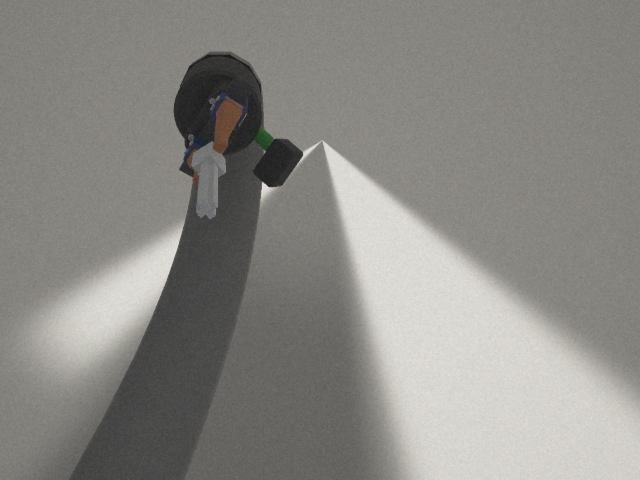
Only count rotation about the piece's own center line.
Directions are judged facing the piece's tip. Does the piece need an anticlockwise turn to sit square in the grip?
yes

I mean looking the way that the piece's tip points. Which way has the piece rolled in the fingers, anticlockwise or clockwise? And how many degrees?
anticlockwise, 25.8 deg
